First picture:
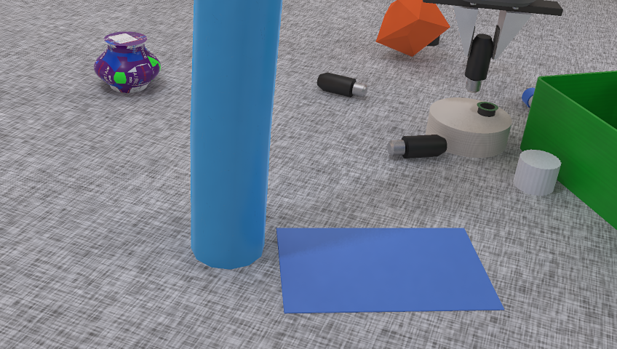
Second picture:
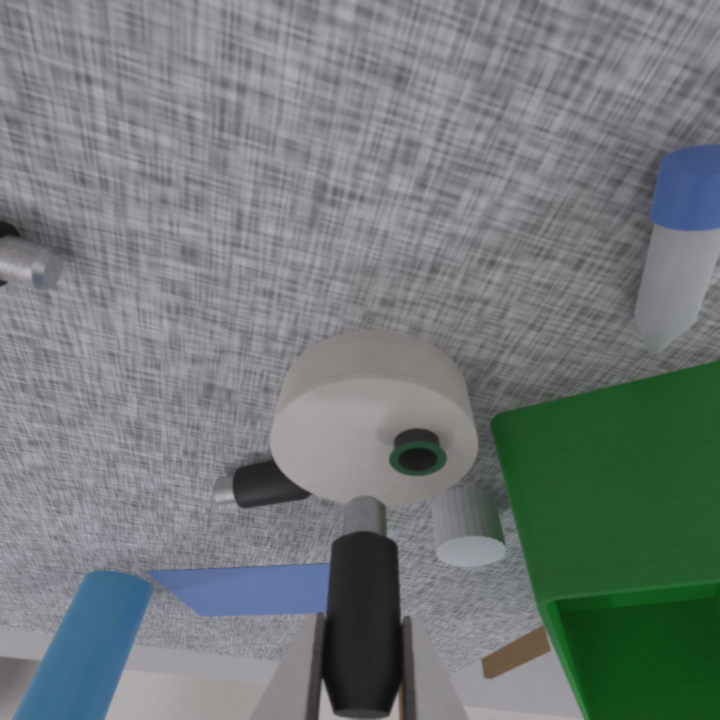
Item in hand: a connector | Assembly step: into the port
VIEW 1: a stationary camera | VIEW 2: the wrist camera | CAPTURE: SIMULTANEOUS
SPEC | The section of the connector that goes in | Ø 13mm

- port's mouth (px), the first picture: [487, 106]
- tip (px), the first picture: [472, 90]
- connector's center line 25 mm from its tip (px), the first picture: [478, 64]
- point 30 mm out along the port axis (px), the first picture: [494, 75]
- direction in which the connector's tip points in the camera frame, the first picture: [-0.08, 0.85, 0.52]
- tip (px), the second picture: [365, 503]
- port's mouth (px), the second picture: [417, 459]
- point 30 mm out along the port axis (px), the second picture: [425, 549]
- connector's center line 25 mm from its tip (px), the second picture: [363, 589]
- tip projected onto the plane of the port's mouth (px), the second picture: [366, 463]
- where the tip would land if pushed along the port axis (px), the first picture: [469, 105]
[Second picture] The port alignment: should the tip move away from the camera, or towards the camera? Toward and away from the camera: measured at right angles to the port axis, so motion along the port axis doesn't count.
towards
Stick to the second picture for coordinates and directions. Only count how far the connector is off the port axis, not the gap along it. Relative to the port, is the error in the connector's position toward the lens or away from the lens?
Away from the lens
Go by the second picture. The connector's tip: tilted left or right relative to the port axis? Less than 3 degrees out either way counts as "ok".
ok
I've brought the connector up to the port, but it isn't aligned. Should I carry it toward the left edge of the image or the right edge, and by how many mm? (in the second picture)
The right edge, 17.1 mm
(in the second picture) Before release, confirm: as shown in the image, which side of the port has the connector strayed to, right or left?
Left
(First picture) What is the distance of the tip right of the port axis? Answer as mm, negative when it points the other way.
-16.0
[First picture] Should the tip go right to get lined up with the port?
yes
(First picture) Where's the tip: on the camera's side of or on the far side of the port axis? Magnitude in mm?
6.4 mm to the camera's side
